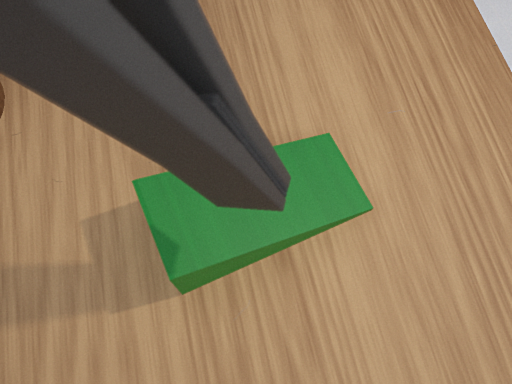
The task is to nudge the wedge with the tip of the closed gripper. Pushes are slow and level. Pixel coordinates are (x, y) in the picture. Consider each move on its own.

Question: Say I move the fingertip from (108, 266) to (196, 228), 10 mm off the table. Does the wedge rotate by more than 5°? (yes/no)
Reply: no

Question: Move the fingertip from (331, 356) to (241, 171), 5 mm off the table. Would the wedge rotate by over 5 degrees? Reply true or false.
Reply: true

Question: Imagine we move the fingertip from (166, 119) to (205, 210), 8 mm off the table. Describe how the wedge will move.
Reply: It slides, and turns counterclockwise by about 15° (seen from above).

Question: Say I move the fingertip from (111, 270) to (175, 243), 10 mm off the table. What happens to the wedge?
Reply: It slides along with almost no turn.

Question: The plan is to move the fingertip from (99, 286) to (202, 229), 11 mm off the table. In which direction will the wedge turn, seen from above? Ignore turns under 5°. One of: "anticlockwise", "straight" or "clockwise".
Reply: straight

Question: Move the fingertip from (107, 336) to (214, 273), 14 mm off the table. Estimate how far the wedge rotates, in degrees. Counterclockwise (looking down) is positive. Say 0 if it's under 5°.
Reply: 14
